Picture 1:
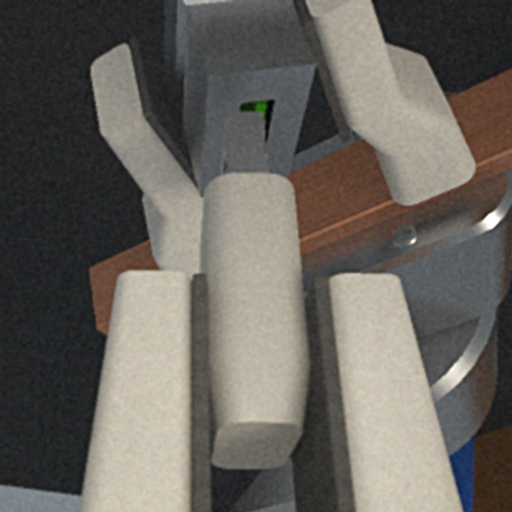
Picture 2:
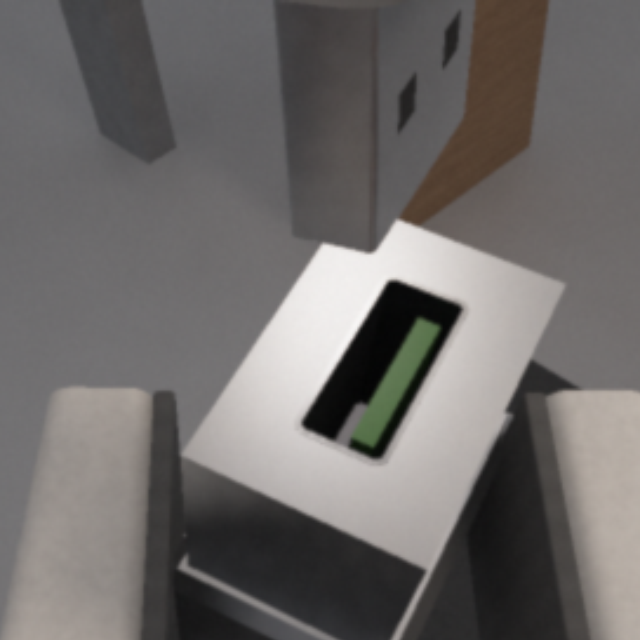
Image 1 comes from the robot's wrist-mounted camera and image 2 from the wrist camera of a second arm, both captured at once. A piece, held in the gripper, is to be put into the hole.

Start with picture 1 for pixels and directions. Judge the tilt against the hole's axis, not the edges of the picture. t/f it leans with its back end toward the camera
true
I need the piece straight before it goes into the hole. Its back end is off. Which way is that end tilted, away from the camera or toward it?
Toward the camera.
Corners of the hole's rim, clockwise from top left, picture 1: (240, 102), (275, 98), (262, 168), (231, 172)
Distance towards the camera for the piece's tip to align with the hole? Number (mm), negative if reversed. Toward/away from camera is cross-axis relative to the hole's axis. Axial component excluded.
-6
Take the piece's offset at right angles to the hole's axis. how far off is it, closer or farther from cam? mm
closer, 6 mm
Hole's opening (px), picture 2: (385, 364)
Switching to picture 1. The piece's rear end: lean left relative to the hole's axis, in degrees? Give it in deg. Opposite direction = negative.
9
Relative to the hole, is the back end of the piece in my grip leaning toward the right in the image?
No
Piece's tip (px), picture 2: (380, 176)
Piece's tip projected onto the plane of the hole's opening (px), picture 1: (228, 110)
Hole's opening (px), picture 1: (251, 137)
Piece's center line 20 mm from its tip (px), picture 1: (245, 278)
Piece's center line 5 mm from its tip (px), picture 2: (382, 79)
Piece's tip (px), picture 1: (239, 150)
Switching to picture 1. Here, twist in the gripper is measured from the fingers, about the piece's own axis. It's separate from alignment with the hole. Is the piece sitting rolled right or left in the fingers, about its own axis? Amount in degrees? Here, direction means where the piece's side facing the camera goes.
0°
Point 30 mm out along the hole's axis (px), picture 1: (305, 318)
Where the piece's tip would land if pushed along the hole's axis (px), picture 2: (359, 279)
